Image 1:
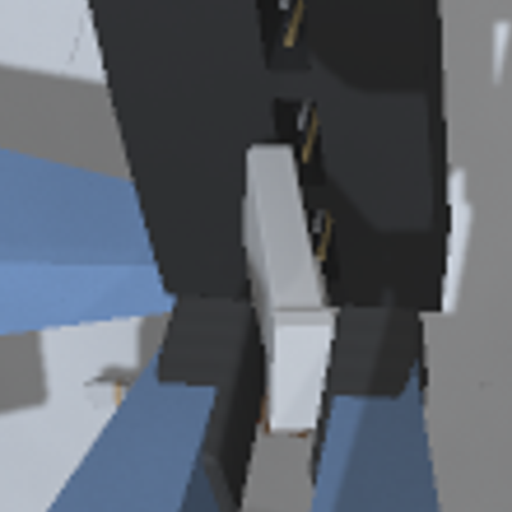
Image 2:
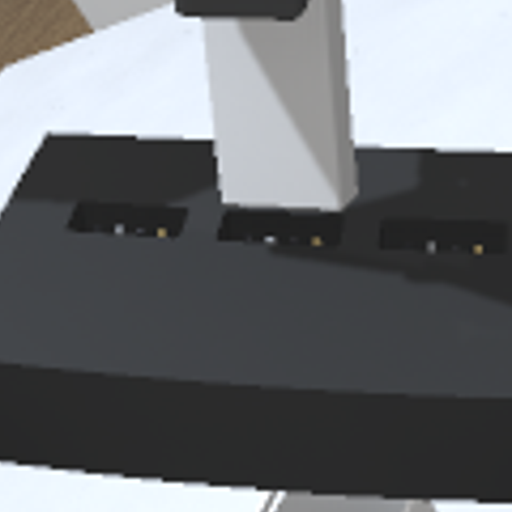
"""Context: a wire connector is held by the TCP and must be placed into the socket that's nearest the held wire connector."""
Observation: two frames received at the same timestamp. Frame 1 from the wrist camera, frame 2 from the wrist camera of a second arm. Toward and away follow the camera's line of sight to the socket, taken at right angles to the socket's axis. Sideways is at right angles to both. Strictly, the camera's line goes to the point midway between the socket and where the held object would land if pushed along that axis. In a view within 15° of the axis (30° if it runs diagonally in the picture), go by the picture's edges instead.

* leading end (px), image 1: (267, 192)
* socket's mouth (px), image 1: (299, 143)
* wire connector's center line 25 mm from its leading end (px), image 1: (294, 348)
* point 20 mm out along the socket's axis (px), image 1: (266, 270)
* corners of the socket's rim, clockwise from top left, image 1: (270, 98), (315, 100), (327, 186), (284, 184)
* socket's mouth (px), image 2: (280, 228)
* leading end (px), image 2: (290, 200)
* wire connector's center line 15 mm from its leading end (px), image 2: (275, 53)
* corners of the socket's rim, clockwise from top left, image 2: (225, 209), (346, 215), (339, 247), (214, 240)
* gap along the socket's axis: 6.1 mm
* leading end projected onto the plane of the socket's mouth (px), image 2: (295, 247)
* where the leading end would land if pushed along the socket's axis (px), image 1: (277, 155)
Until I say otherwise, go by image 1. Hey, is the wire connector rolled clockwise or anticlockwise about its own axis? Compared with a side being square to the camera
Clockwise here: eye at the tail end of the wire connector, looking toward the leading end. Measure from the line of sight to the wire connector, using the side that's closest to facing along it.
clockwise
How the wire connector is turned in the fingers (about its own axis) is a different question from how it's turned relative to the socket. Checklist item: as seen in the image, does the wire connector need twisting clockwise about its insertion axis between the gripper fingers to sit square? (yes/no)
No
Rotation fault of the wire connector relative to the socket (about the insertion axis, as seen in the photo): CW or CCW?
CW
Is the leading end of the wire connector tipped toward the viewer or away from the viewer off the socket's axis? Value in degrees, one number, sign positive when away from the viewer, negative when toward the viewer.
10
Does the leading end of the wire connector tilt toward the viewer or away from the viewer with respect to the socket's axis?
away
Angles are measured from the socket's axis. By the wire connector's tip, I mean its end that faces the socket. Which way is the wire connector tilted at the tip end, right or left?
Left
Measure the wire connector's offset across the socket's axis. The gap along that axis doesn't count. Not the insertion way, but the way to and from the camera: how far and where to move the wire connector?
2.9 mm closer to the camera
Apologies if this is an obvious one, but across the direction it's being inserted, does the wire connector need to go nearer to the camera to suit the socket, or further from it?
nearer
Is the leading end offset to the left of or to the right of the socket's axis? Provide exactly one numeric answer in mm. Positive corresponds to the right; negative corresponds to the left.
-2.1
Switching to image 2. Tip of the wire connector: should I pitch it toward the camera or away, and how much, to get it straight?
Away, 18°
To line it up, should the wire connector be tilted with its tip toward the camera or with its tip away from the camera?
Tilt it 18° with its tip away from the camera.
